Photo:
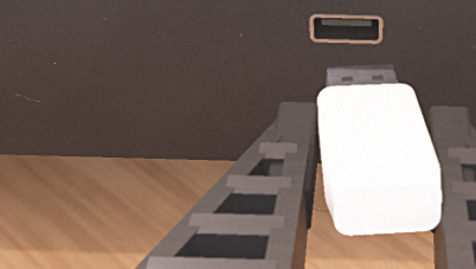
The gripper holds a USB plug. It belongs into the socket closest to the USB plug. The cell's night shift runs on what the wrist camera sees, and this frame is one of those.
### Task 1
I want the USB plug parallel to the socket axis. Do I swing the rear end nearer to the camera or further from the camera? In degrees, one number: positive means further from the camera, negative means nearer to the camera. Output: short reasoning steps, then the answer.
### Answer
Leading end at [359, 76]
30 mm back along its center line: [378, 163]
If it were straight, that would be at [353, 201]
The difference has a component of 34.2 px nearer to the camera
At about 4.71 px/mm, that's 34.2 / 4.71 = 7.3 mm
Its rear end leans asin(7.3 / 30) = 14° that way, so its leading end points further from the camera
So: +14
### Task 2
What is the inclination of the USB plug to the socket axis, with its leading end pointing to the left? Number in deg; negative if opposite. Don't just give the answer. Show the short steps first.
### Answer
Leading end at [359, 76]
30 mm back along its center line: [378, 163]
If it were straight, that would be at [353, 201]
The difference has a component of 22.0 px to the right
At about 6.72 px/mm, that's 22.0 / 6.72 = 3.3 mm
Its rear end leans asin(3.3 / 30) = 6° that way, so its leading end points to the left
So: +6
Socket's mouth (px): [346, 28]
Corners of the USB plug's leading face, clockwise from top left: [326, 65], [392, 63], [392, 86], [326, 88]
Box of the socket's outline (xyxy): [313, 17, 379, 40]
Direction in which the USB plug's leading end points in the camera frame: [-0.10, -0.38, 0.92]
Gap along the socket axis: 14.4 mm
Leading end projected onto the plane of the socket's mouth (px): [361, 29]
